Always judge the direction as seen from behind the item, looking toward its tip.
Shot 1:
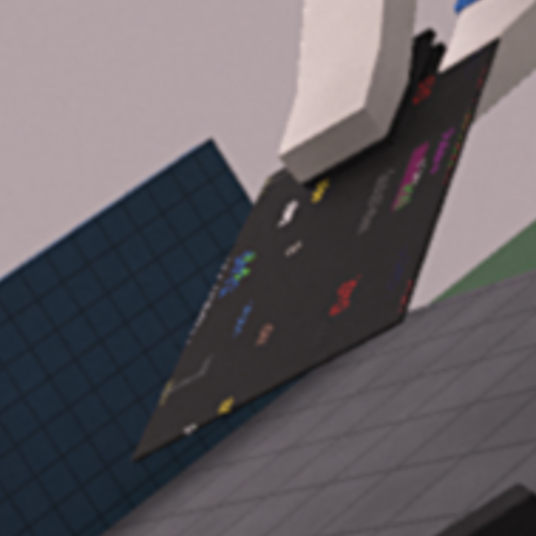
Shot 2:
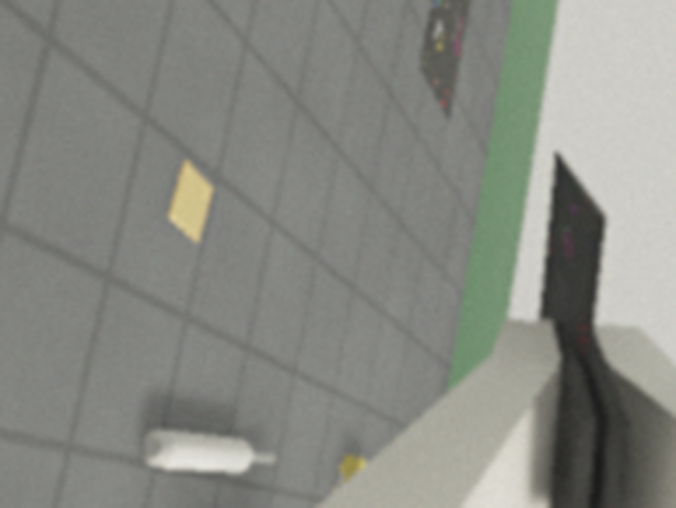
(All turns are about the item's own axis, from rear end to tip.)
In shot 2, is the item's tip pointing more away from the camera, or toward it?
away
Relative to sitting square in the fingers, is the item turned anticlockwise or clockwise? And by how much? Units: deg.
2° clockwise
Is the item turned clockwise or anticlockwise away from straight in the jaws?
clockwise
